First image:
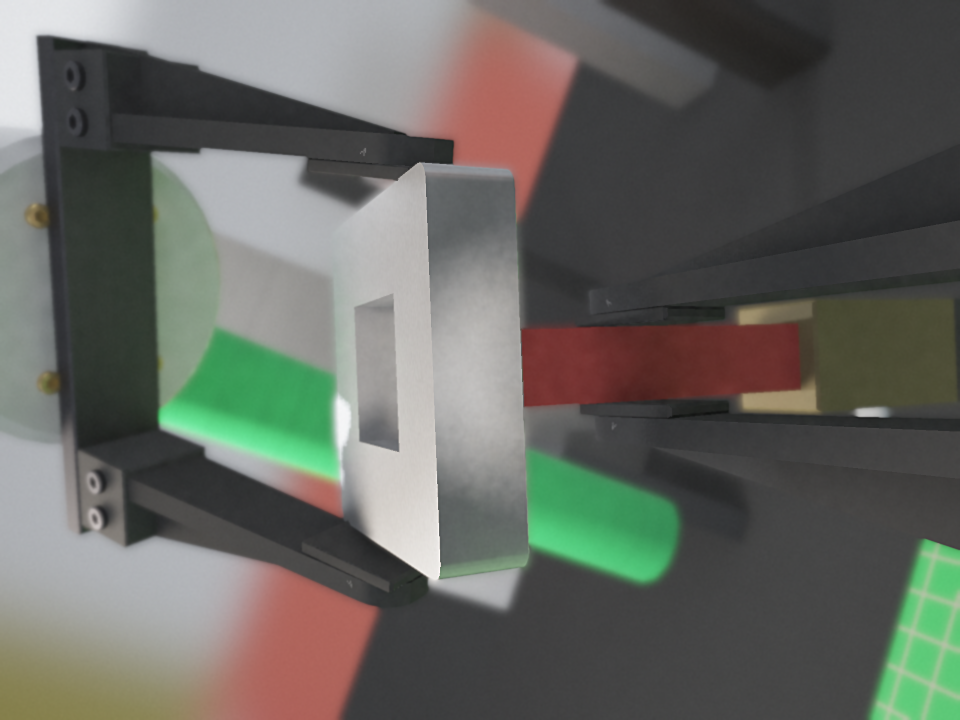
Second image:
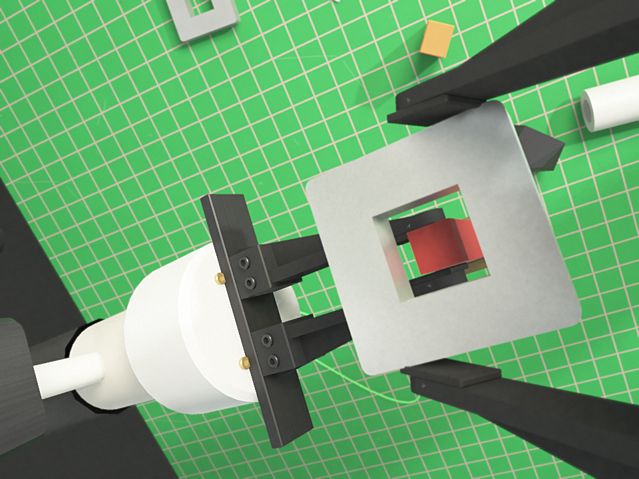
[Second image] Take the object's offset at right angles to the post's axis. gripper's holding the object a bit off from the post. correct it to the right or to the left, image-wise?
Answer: to the left
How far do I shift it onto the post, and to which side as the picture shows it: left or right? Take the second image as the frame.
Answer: 2.5 mm to the left
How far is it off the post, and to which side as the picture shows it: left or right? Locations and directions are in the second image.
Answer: 2.5 mm to the right
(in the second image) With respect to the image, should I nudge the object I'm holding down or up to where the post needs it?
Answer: down
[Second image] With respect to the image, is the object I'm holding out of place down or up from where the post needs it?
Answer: up
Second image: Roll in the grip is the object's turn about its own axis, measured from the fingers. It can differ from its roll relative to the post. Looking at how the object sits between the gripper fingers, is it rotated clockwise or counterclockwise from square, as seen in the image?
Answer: Counterclockwise
